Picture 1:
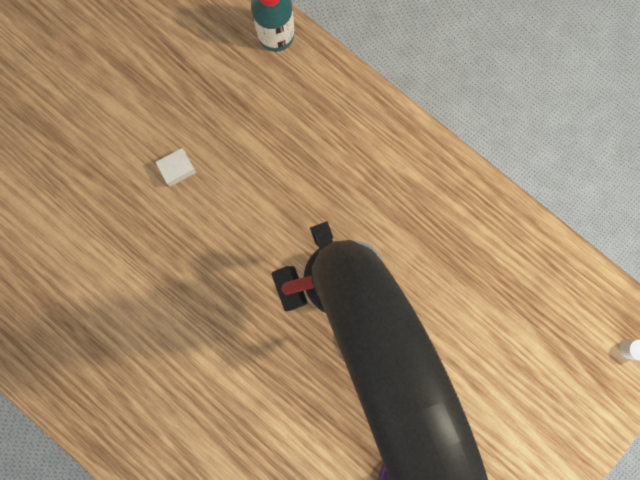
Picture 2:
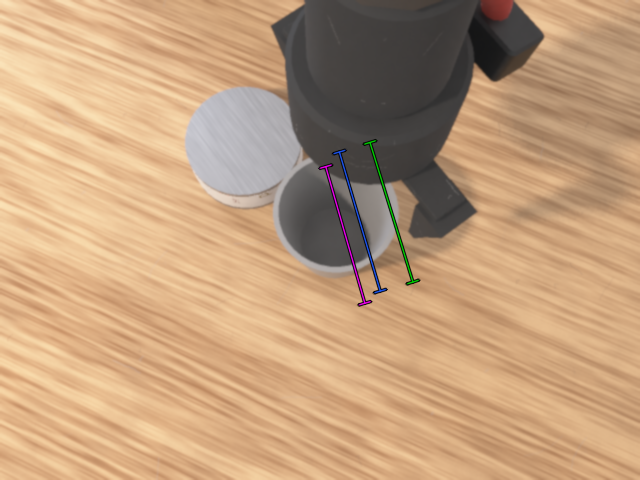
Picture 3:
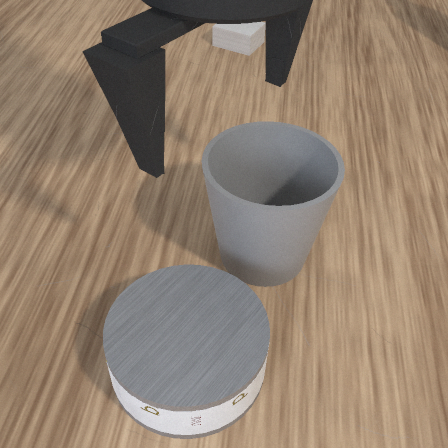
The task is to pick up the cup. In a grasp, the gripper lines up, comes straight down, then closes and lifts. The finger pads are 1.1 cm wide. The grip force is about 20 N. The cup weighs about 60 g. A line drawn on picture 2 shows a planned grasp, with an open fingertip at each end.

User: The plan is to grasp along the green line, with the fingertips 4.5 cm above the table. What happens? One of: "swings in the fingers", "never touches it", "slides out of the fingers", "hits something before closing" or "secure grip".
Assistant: slides out of the fingers
